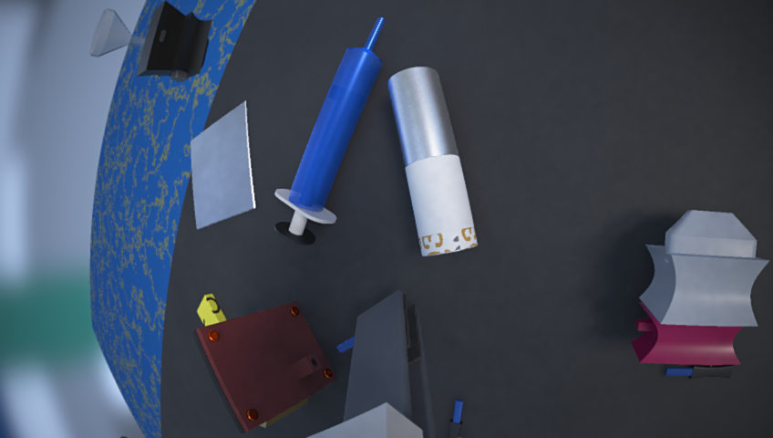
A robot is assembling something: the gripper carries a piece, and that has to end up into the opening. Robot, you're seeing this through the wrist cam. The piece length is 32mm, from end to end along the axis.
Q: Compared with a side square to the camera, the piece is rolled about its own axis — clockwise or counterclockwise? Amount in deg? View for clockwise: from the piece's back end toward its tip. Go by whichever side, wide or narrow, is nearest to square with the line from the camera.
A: Hard to tell from this view: probably between 10° clockwise and 32° counterclockwise. A closer look or another angle would help.
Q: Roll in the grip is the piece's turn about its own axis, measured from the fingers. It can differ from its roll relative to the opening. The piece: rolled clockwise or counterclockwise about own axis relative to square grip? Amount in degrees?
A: Hard to tell from this view: probably between 41° clockwise and 1° counterclockwise. I'd look again from closer, or from another side.
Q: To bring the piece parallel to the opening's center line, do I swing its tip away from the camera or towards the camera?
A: Away
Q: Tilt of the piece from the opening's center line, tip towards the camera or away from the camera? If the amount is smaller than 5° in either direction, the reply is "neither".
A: Towards
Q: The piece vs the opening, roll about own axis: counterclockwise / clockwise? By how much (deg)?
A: Hard to tell from this view: somewhere between 11° clockwise and 31° counterclockwise. I'd look again from closer, or from another side.
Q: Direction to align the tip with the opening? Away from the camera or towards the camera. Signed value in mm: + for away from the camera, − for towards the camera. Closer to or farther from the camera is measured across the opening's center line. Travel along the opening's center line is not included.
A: -1.1
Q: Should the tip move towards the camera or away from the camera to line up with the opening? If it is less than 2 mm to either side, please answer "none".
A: none
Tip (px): (339, 349)
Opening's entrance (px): (314, 362)
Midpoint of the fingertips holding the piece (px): (387, 314)
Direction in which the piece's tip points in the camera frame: [-0.79, 0.59, 0.18]
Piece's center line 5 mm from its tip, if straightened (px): (347, 345)
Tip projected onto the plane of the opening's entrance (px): (315, 361)
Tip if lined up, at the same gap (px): (337, 350)
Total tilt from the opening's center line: 14°
